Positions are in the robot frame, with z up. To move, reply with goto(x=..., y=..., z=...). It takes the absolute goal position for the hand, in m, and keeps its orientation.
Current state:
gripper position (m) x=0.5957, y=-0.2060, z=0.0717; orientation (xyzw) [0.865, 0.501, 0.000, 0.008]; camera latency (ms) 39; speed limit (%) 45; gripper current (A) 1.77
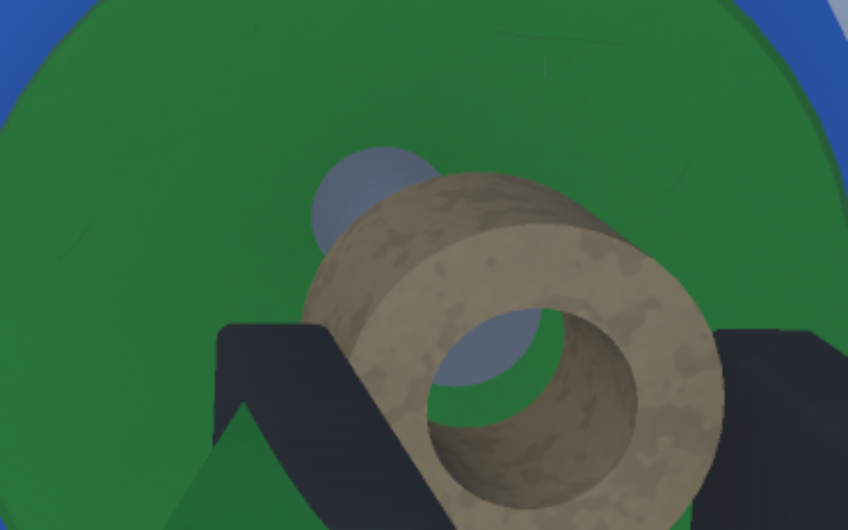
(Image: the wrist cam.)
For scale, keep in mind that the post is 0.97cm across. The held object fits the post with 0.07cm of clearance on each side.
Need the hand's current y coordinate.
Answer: -0.2060
